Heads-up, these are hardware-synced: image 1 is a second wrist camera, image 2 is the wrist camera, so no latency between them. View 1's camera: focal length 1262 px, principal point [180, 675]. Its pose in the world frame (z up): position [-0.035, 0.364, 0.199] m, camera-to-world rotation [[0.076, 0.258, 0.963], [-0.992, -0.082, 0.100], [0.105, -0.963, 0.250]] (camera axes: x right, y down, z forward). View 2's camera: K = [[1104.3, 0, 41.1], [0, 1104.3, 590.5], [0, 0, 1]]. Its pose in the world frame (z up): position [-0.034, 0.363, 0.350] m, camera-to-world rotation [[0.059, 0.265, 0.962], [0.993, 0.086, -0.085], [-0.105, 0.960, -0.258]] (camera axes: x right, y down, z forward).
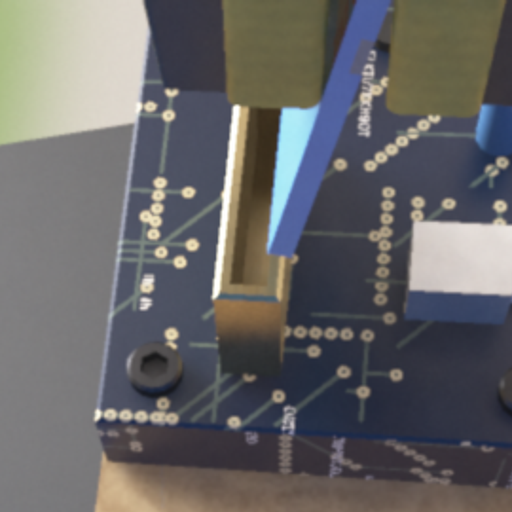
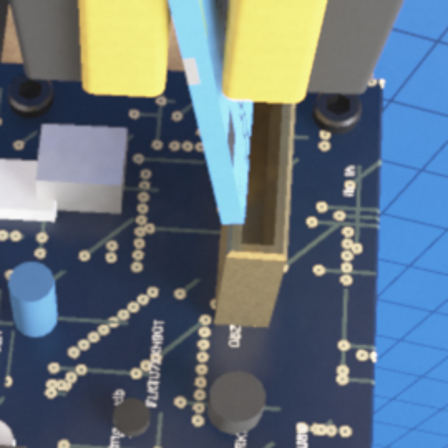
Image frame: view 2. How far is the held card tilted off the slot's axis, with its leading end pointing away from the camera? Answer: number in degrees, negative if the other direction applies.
5

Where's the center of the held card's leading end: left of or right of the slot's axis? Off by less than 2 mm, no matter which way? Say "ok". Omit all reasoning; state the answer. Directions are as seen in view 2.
Left

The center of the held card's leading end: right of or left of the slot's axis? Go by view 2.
Left

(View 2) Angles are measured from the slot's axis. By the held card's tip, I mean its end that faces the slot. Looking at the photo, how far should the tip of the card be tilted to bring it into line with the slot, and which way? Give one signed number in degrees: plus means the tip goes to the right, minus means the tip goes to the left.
-12°

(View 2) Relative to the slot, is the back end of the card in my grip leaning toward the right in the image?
No

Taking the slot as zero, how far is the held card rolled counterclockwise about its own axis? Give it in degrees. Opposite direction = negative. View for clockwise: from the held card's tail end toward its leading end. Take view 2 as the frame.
0
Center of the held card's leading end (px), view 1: [290, 142]
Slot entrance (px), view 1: [260, 162]
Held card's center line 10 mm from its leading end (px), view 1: [319, 56]
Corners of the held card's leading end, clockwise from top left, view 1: [290, 32], [312, 36], [291, 259], [267, 254]
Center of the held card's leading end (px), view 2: [241, 115]
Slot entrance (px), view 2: [264, 136]
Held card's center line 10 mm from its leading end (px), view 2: [229, 47]
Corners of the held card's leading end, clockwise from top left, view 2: [238, 12], [259, 10], [244, 223], [222, 225]
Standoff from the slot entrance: 2.9 mm
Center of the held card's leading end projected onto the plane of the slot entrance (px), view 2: [238, 135]
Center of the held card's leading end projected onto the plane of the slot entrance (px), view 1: [290, 163]

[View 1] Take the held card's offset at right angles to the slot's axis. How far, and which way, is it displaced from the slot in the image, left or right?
2.7 mm right

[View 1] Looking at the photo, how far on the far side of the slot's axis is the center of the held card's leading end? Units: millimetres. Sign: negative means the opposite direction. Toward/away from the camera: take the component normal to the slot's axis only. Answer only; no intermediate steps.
-0.3
